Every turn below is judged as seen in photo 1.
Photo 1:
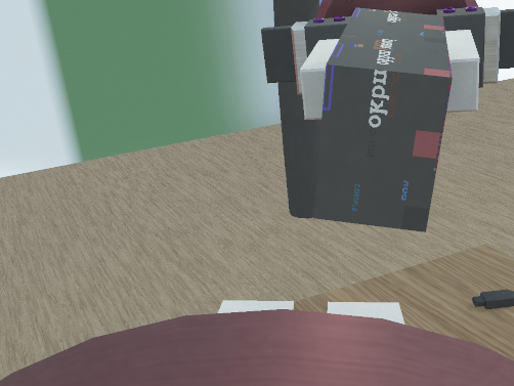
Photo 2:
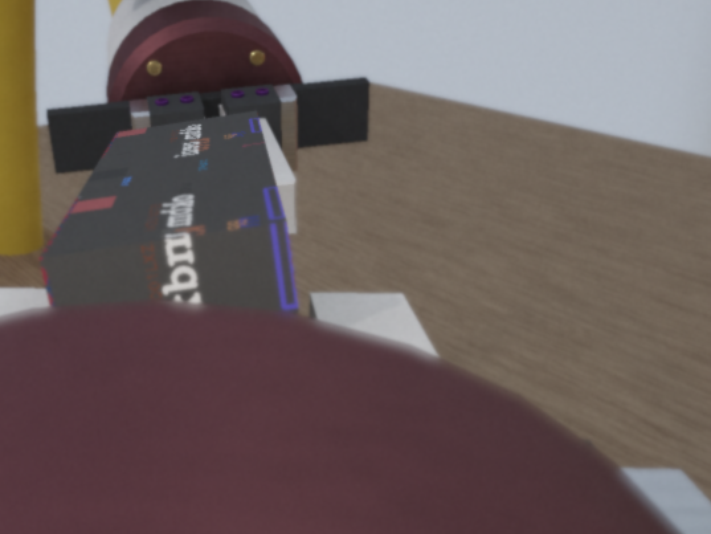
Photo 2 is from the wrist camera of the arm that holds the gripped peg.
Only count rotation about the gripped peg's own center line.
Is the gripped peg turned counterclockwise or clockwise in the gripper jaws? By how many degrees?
9° clockwise

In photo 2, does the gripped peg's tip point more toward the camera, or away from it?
Away
